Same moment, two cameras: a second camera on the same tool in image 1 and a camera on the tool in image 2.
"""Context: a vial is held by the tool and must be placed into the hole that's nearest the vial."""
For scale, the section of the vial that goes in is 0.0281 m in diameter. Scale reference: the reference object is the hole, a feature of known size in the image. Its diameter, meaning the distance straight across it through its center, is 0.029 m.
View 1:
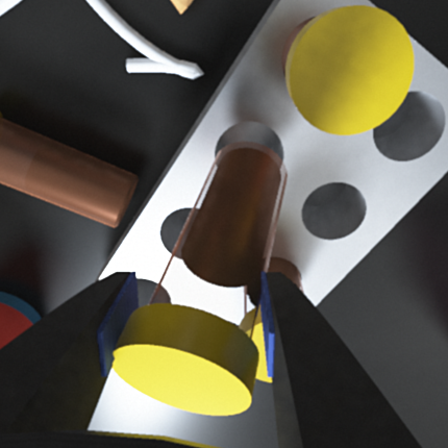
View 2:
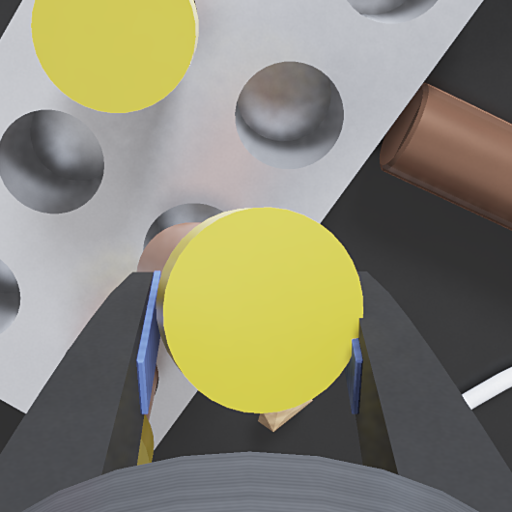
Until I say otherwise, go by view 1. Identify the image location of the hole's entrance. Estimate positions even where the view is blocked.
[249, 155]
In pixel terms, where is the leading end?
[250, 171]
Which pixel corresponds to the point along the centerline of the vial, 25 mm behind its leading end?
[235, 217]
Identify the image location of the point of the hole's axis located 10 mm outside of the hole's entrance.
[249, 164]
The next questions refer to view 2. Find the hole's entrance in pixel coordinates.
[194, 252]
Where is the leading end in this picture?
[190, 276]
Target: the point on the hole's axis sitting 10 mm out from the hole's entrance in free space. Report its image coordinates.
[192, 265]
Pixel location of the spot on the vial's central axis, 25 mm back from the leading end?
[207, 284]
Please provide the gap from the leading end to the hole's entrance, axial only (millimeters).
18.4
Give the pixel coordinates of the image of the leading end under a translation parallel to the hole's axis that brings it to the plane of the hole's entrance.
[194, 252]
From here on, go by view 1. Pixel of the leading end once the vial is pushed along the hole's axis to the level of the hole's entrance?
[249, 155]
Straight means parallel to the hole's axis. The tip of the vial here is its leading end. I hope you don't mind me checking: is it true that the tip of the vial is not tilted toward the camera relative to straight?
No
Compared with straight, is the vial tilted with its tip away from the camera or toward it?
It's tilted with its tip toward the camera.
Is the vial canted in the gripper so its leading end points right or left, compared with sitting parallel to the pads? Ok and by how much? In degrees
13° right
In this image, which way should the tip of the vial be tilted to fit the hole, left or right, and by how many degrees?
Left, 14 degrees
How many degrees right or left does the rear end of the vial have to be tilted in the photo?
14° right.
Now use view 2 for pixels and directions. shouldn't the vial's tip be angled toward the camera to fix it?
yes
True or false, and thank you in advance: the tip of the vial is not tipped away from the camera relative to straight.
False
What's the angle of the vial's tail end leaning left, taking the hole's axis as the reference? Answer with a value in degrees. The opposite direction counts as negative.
-9
